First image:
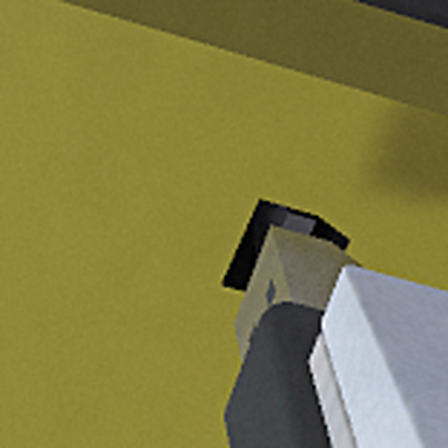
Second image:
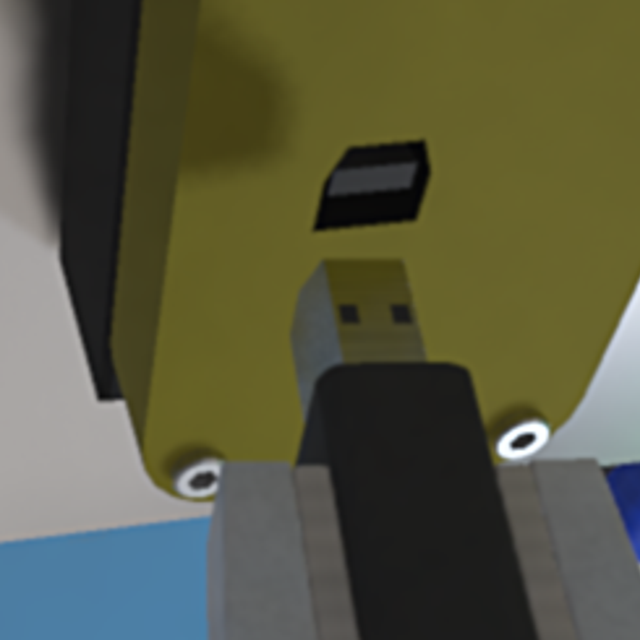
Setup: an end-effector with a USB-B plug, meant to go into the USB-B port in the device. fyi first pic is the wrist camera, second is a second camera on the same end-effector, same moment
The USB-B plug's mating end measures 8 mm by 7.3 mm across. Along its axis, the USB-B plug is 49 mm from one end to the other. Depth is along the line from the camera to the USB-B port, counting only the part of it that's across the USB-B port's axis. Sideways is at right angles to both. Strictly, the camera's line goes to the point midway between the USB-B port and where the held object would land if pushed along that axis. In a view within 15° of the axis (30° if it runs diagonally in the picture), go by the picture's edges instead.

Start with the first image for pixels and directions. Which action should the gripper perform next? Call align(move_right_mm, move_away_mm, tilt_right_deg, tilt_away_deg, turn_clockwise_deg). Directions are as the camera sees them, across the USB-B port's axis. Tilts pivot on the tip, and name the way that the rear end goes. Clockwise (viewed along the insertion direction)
align(-0.6, 4.5, -4, 8, 1)
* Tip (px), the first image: (301,286)
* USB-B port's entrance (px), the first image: (288,256)
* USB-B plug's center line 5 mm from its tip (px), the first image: (312,324)
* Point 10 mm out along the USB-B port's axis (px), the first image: (299,344)
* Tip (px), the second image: (352,295)
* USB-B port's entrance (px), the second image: (375,186)
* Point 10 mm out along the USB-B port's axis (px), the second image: (417,278)
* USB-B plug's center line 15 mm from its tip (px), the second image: (384,454)
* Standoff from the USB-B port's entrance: 9.5 mm
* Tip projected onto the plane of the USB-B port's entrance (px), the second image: (316,207)
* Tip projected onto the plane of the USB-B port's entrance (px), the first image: (289,206)
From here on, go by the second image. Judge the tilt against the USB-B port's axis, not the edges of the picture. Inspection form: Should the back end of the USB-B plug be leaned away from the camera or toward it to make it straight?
The back end should be leaned 5° away from the camera.
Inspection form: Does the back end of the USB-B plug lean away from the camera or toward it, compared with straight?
The back end leans 5° toward the camera.
